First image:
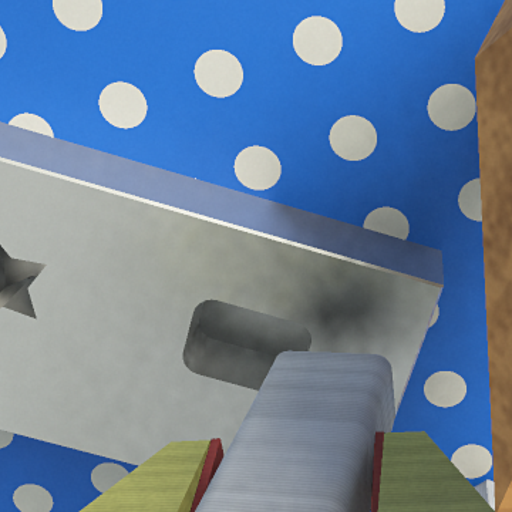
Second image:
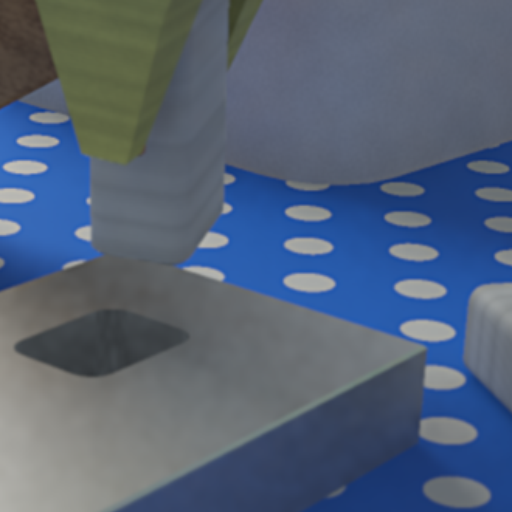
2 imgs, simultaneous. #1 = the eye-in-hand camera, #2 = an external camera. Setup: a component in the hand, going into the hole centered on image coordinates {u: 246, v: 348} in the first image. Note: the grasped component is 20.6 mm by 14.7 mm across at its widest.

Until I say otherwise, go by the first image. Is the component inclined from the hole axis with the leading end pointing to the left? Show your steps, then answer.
Leading end at [336, 386]
20 mm back along its center line: [305, 465]
If it were straight, that would be at [324, 463]
The difference has a component of 17.5 px to the left
At about 6.6 px/mm, that's 17.5 / 6.6 = 2.7 mm
Its back end leans asin(2.7 / 20) = 8° that way, so its leading end points to the right
Answer: No
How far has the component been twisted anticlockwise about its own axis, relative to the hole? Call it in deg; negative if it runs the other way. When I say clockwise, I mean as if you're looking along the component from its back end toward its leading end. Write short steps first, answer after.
Across its leading end, its midline runs from [283, 383] to [390, 388]
Matched to the hole, that would run from [284, 367] to [388, 405]
So it's rolled about 21° anticlockwise
Answer: 21
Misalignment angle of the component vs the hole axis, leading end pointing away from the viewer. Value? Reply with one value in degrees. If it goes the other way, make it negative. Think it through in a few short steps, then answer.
Leading end at [336, 386]
20 mm back along its center line: [305, 465]
If it were straight, that would be at [324, 463]
The difference has a component of 6.6 px away from the viewer
At about 5.43 px/mm, that's 6.6 / 5.43 = 1.2 mm
Its back end leans asin(1.2 / 20) = 3° that way, so its leading end points toward the viewer
Answer: -3
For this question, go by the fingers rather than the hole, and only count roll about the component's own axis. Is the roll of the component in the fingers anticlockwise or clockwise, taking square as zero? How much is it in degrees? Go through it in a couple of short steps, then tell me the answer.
Across its leading end, its midline runs from [283, 383] to [390, 388]
Square in the fingers, that would run from [283, 383] to [390, 388]
So it's rolled about 0°
Answer: 0°
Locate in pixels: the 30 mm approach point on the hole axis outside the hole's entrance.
[208, 455]
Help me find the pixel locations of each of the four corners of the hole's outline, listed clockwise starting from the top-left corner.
[197, 294], [316, 328], [293, 400], [178, 369]
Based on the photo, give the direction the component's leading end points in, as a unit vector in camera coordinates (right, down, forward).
[0.16, -0.36, 0.92]
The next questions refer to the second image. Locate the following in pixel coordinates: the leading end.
[158, 230]
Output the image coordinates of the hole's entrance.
[102, 341]
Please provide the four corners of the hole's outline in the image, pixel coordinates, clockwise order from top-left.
[1, 347], [111, 304], [200, 335], [93, 382]
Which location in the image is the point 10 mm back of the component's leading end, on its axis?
[158, 167]
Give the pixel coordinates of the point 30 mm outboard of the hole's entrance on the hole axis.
[109, 131]
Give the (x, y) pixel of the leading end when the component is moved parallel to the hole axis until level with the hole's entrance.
[155, 300]
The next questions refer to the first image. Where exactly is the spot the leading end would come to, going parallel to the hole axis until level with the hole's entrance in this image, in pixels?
[341, 352]
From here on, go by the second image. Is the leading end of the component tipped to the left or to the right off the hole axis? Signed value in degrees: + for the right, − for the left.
2
